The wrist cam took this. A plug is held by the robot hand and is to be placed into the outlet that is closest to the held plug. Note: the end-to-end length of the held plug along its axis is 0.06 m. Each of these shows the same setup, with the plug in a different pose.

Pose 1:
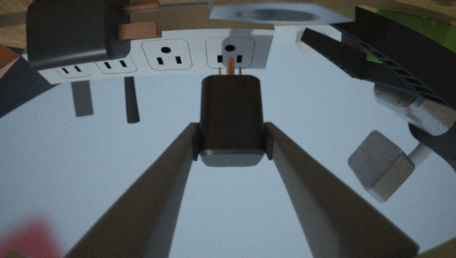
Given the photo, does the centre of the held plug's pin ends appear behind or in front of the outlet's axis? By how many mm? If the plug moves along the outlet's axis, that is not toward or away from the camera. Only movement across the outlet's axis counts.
0 mm

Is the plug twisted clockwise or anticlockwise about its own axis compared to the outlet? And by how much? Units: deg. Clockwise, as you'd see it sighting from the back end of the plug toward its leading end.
0 degrees

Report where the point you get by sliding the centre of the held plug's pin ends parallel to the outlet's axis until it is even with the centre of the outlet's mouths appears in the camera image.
(229, 54)

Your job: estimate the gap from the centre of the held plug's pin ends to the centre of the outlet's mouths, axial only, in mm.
8 mm

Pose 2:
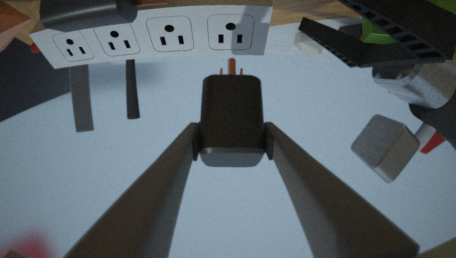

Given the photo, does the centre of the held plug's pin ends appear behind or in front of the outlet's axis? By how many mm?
Behind, 7 mm

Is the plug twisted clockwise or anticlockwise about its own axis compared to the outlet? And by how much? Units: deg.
0 degrees

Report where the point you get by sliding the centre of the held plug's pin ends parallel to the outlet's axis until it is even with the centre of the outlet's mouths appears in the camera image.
(230, 40)

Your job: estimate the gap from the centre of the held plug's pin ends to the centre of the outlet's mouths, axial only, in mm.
24 mm

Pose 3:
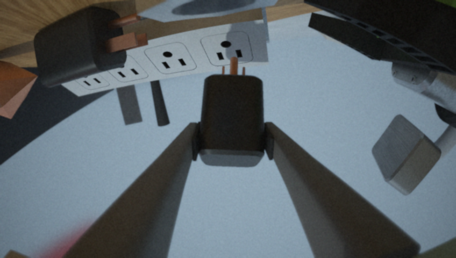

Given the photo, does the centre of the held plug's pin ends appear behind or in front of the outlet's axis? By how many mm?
In front, 1 mm

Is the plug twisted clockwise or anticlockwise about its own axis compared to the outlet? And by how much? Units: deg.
Clockwise, 13 degrees

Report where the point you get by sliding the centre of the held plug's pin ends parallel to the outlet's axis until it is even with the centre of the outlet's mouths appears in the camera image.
(233, 49)

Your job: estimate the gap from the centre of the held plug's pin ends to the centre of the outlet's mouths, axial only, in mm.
12 mm

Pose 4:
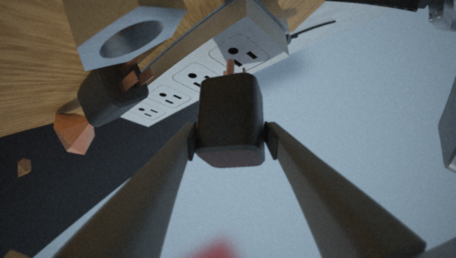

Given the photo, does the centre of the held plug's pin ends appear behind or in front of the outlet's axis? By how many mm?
Behind, 1 mm

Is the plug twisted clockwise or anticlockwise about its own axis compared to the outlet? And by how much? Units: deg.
Clockwise, 26 degrees

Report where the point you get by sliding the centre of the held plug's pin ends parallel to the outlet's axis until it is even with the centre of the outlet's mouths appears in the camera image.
(233, 56)

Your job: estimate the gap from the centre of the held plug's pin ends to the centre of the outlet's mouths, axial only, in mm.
9 mm

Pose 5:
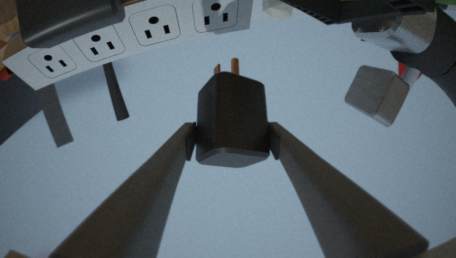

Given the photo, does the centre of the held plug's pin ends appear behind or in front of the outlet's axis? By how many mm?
Behind, 12 mm

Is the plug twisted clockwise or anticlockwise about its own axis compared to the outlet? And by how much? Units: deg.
Clockwise, 28 degrees

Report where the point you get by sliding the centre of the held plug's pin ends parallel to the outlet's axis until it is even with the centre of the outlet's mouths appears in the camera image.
(216, 25)

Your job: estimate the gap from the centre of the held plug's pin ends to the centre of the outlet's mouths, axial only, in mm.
35 mm

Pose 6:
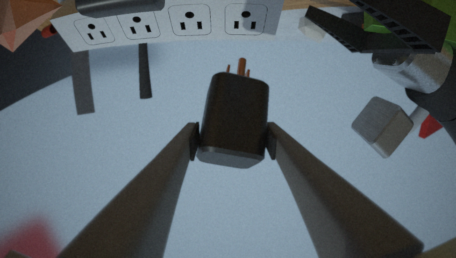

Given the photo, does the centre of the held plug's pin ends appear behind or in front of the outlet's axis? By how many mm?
In front, 3 mm

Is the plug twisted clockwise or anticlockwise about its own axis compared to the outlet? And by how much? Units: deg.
Clockwise, 12 degrees

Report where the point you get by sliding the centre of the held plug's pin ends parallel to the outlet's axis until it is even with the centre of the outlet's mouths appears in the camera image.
(237, 17)

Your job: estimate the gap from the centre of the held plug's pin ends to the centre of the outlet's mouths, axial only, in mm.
43 mm

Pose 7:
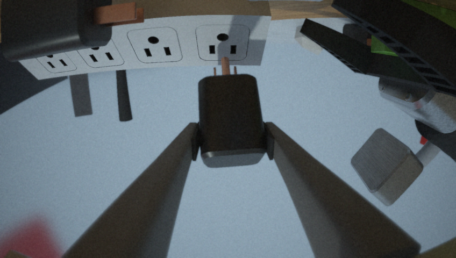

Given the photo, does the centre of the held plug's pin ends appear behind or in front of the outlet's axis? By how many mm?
Behind, 13 mm

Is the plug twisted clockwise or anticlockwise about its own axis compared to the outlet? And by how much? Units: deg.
0 degrees

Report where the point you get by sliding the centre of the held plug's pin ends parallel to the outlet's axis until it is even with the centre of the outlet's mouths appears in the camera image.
(224, 57)

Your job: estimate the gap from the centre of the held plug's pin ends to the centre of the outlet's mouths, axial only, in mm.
6 mm

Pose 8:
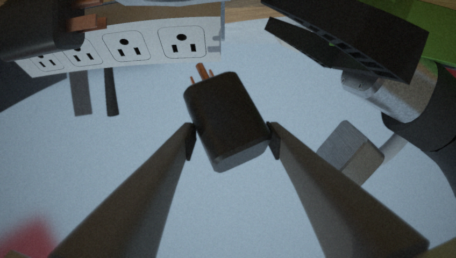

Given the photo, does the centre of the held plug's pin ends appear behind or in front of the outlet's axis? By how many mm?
0 mm

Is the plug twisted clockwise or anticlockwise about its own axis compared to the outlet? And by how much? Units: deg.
0 degrees

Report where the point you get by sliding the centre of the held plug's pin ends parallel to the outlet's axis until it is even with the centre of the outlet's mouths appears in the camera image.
(201, 45)

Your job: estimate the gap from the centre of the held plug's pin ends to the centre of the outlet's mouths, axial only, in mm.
21 mm
